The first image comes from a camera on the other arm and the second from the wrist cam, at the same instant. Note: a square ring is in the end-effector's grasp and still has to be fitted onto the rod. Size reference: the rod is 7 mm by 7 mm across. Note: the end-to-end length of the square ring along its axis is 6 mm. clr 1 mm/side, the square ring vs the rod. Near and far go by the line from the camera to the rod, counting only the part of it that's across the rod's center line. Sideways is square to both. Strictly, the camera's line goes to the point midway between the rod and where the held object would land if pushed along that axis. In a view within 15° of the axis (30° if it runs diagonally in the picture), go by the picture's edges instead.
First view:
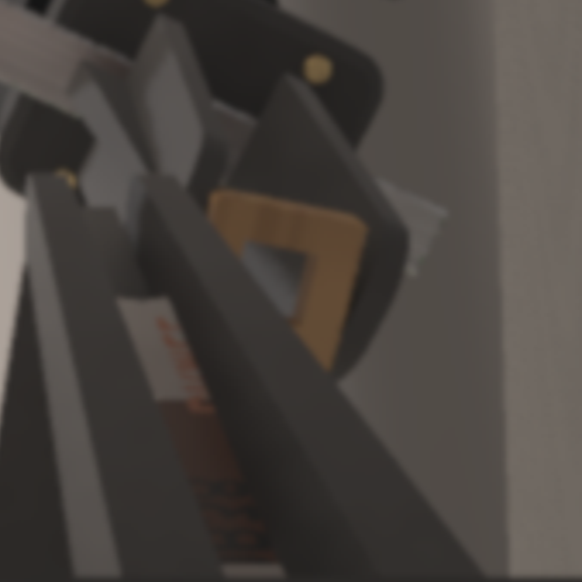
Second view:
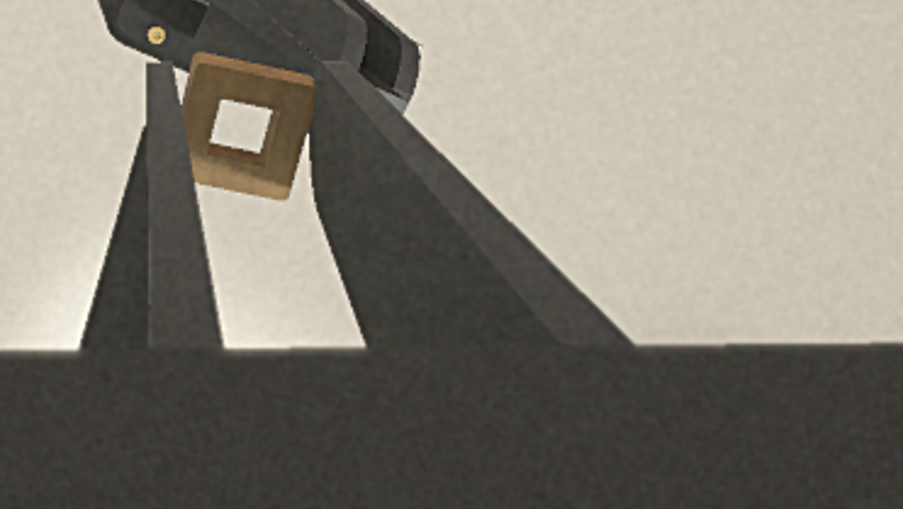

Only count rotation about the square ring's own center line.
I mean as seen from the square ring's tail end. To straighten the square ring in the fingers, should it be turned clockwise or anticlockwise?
anticlockwise
